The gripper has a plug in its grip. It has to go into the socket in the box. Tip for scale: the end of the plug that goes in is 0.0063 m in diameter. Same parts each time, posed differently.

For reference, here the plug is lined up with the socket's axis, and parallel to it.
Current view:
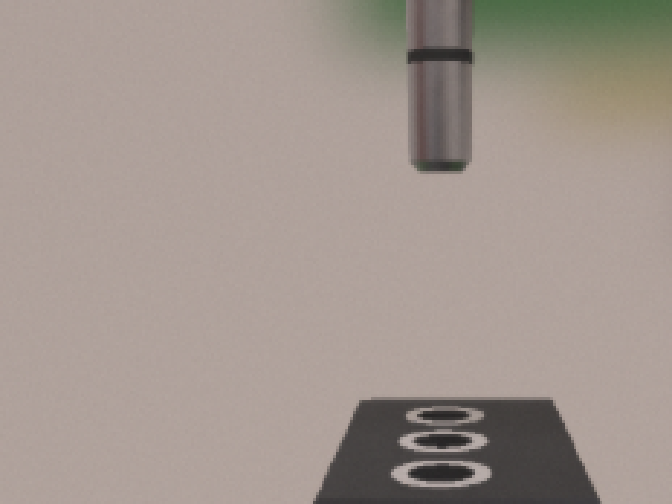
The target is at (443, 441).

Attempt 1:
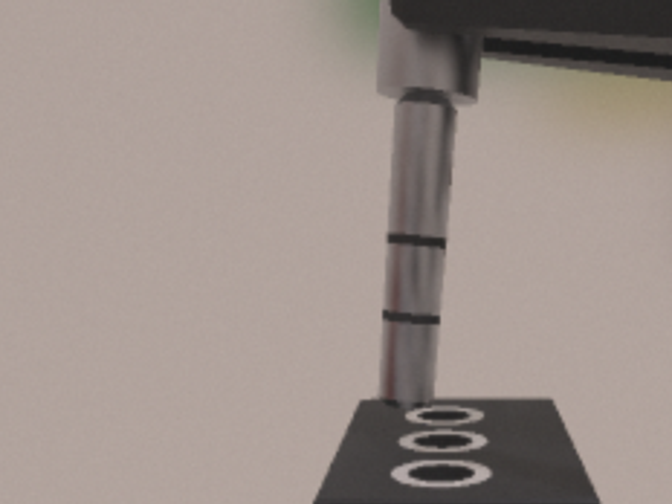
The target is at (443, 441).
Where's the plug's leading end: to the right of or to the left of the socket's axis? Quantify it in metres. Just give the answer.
Left, 0.0043 m
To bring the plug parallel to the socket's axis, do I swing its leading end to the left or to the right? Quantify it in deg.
Right, 6°
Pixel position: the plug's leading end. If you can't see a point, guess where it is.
(405, 406)

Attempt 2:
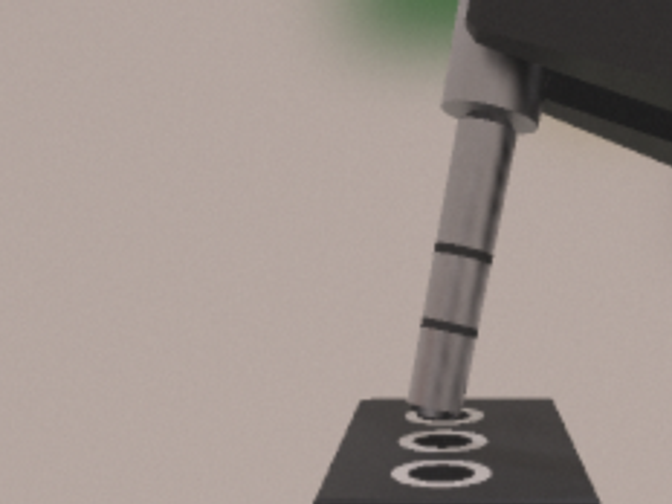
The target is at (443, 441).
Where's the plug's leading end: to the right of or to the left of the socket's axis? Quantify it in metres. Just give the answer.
Left, 0.0012 m
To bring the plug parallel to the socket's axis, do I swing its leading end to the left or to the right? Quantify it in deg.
Right, 12°
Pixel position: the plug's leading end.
(432, 416)

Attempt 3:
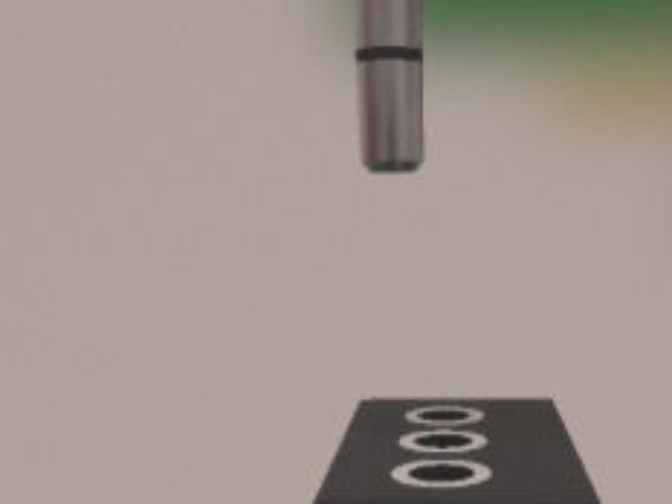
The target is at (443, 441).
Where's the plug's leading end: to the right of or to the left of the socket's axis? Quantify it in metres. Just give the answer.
Left, 0.0049 m
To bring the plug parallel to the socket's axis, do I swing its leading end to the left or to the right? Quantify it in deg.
0°
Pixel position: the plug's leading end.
(392, 172)

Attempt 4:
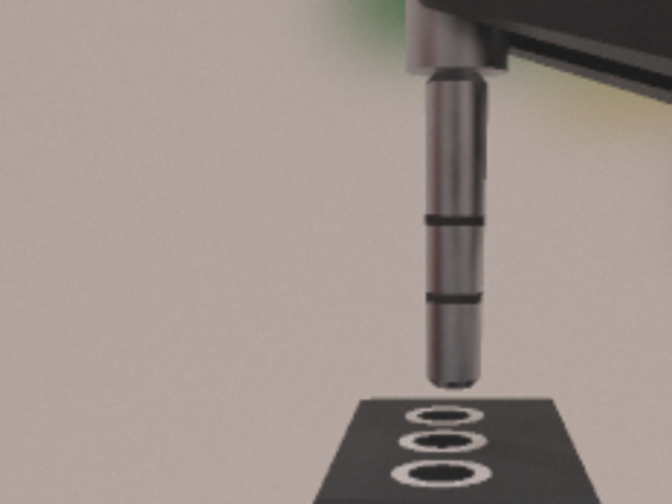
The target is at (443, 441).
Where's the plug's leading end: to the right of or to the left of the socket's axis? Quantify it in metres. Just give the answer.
Right, 0.0012 m
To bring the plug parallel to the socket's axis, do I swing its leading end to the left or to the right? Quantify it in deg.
Right, 1°
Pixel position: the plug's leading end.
(452, 385)

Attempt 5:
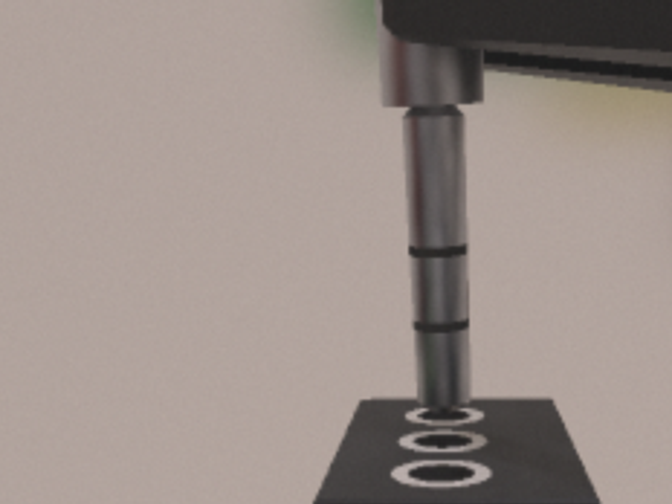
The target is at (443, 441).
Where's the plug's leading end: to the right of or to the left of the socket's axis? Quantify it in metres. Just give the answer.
Right, 0.0002 m
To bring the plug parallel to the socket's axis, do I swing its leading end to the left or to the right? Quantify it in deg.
Left, 2°
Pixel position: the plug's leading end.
(444, 407)

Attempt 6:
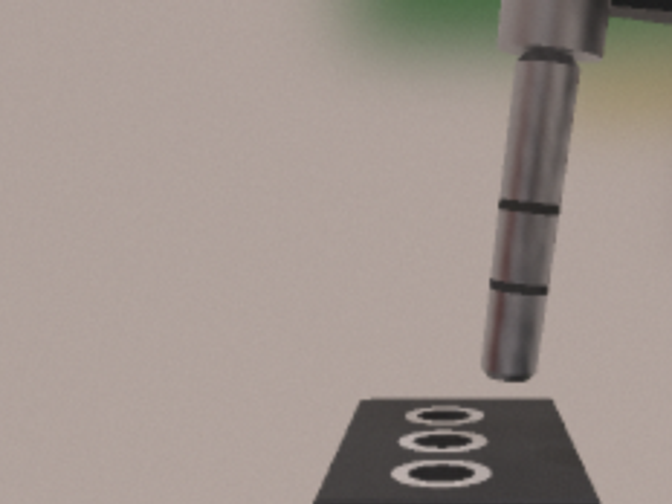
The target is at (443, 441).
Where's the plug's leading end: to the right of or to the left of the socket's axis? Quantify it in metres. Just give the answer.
Right, 0.0072 m
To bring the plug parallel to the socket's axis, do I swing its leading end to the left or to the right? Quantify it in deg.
Right, 6°
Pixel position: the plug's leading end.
(507, 378)
